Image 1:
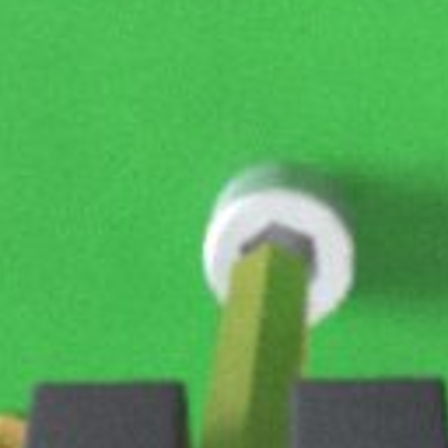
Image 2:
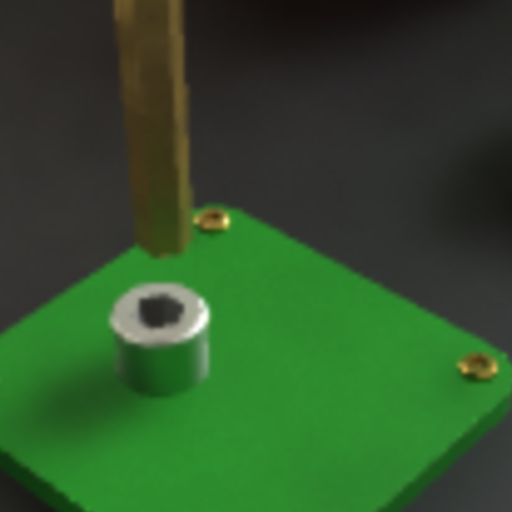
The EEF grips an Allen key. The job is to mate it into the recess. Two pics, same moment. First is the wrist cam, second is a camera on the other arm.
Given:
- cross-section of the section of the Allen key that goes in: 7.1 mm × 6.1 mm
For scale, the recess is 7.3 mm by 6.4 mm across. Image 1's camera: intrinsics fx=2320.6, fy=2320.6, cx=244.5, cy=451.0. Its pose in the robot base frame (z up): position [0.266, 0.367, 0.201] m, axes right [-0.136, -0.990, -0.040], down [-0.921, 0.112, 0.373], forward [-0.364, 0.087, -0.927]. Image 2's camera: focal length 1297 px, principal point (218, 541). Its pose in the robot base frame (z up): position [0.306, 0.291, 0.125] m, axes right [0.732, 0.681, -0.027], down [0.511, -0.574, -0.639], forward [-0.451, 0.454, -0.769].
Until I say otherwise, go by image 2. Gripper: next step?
Twist the Allen key 6 deg counterclockwise, as seen from its back end. Shift the Allen key 1.4 mm left and 1.4 mm to the far side. Then push it straight in.

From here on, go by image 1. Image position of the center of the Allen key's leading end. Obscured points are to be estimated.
(271, 282)

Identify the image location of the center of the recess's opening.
(279, 262)

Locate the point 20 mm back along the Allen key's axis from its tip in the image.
(260, 371)

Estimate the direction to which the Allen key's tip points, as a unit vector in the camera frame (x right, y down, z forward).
[0.05, -0.38, 0.92]

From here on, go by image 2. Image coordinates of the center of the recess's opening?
(158, 311)

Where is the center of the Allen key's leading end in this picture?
(164, 244)

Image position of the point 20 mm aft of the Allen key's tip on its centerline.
(154, 96)

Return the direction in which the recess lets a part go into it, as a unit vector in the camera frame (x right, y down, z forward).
[0.03, 0.64, 0.77]

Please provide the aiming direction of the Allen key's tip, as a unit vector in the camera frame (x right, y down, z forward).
[0.03, 0.65, 0.76]

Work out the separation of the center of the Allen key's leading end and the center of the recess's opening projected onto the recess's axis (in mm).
11.7

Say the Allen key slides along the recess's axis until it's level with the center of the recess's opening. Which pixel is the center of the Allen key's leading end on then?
(169, 317)

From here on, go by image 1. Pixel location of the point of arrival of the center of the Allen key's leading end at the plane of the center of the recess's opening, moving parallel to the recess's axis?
(275, 239)

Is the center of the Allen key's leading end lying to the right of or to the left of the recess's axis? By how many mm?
0.5 mm left
